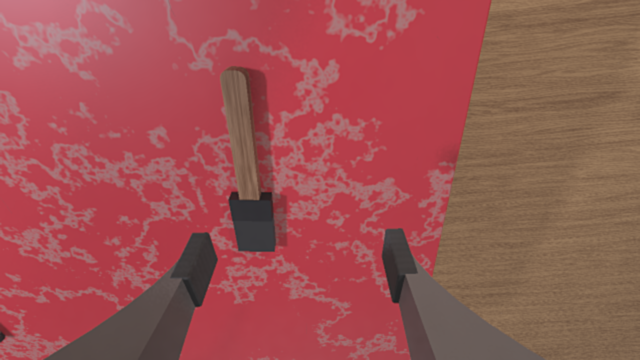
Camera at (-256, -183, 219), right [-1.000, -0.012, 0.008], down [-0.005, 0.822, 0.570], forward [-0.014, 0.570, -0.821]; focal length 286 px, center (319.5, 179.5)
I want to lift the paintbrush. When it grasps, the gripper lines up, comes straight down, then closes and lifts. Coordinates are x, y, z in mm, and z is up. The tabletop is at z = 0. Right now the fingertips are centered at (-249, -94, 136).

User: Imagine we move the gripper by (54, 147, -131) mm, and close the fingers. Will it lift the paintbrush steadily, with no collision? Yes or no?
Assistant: Yes

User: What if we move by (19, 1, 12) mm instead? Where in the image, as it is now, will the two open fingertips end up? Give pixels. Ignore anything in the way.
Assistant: (155, 271) and (338, 267)

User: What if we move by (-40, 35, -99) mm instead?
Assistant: (313, 180) and (404, 178)
